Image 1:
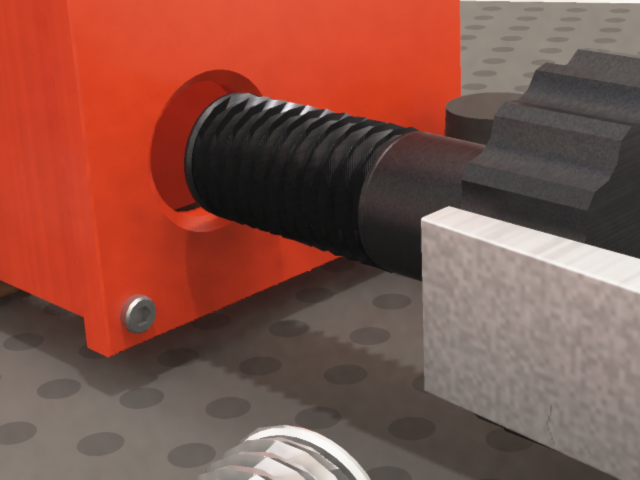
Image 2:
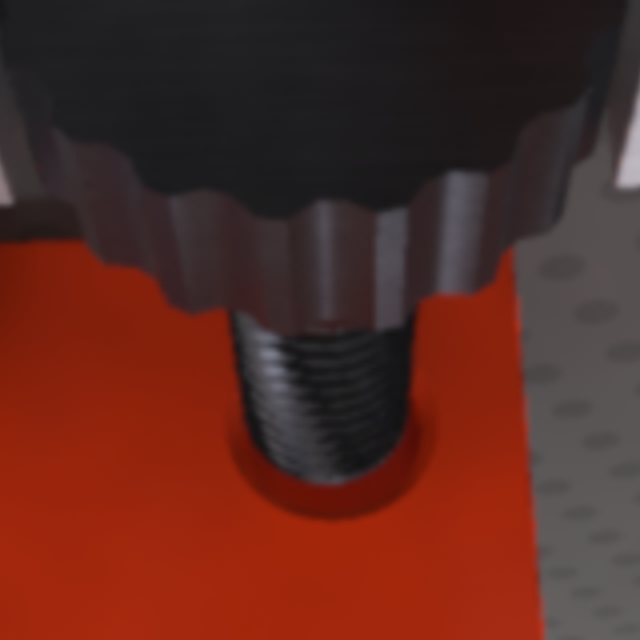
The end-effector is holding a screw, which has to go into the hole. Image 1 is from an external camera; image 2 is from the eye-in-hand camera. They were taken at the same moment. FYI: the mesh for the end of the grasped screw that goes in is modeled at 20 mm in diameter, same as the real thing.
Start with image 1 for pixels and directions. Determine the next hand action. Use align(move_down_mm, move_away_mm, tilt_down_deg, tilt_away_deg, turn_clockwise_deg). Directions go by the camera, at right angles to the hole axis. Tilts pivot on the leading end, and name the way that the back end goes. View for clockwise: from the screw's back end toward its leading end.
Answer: align(0.3, -0.5, 0, 0, 0)
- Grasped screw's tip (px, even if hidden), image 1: (230, 154)
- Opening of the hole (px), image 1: (213, 151)
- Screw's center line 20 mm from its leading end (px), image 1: (323, 179)
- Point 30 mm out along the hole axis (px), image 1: (354, 190)
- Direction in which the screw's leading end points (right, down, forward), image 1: [-0.71, -0.22, 0.67]
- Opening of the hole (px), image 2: (332, 422)
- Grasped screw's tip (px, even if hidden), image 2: (326, 411)
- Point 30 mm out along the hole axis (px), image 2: (328, 292)
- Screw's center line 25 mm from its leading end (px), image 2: (322, 303)
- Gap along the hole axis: 3.2 mm
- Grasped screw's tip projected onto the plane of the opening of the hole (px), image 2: (327, 423)
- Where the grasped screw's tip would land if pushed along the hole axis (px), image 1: (216, 150)
